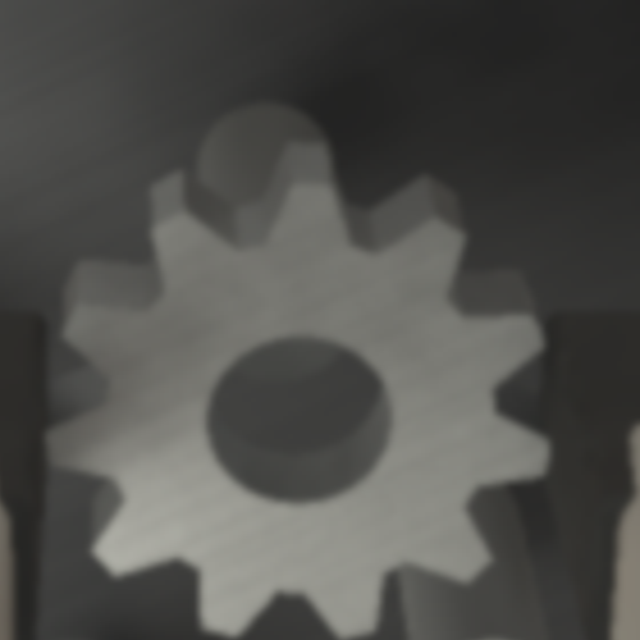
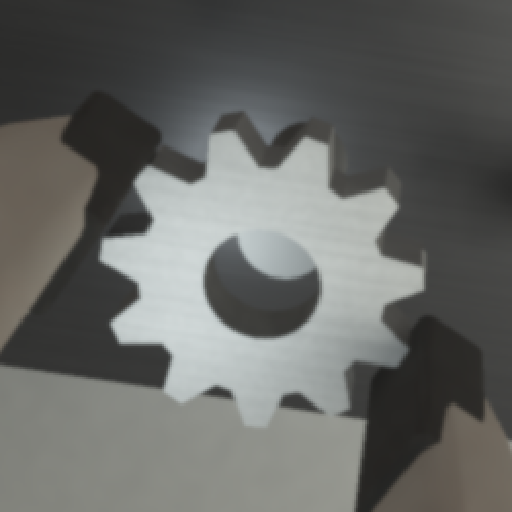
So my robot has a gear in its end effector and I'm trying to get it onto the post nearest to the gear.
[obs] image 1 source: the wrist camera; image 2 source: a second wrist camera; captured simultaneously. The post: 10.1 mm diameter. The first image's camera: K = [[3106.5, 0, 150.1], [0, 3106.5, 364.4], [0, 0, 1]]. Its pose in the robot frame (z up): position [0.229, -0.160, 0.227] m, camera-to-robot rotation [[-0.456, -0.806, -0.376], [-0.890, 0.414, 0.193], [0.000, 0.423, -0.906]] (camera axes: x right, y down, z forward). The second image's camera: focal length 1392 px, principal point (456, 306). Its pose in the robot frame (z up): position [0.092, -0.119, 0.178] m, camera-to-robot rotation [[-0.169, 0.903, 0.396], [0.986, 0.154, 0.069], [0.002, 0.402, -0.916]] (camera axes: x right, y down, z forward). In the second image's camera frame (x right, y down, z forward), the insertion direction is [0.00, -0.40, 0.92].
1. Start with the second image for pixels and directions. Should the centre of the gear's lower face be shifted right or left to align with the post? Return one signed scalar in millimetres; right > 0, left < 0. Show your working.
Leading end at (271, 258), post at (283, 235)
Gap along the axis ≈ 8.6 mm
Pushed straight on, it lands at (280, 229)
Its miss has a component of 5.0 px left
Scale that way ≈ 9.15 px/mm
Offset = 5.0 / 9.15 = 0.5 mm
Answer: 0.5
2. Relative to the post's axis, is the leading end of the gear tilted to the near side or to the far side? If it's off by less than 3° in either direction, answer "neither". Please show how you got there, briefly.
If it were straight, the gear would be seen about 23° from end-on
It's seen about 23° from end-on
Its tail end leans 23 - 23 = 0°
Answer: neither
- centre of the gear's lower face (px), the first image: (294, 373)
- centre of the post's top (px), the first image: (278, 314)
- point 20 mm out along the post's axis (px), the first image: (291, 445)
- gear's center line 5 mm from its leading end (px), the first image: (297, 406)
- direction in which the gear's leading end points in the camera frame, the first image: [0.00, -0.42, 0.91]
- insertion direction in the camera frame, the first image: [0.00, -0.42, 0.91]
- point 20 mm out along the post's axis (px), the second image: (260, 309)
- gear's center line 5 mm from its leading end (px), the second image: (265, 277)
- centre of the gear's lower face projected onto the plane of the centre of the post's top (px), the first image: (289, 319)
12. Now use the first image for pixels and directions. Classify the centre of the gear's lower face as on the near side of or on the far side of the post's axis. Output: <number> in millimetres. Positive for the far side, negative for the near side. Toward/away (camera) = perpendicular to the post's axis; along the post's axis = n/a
0.4
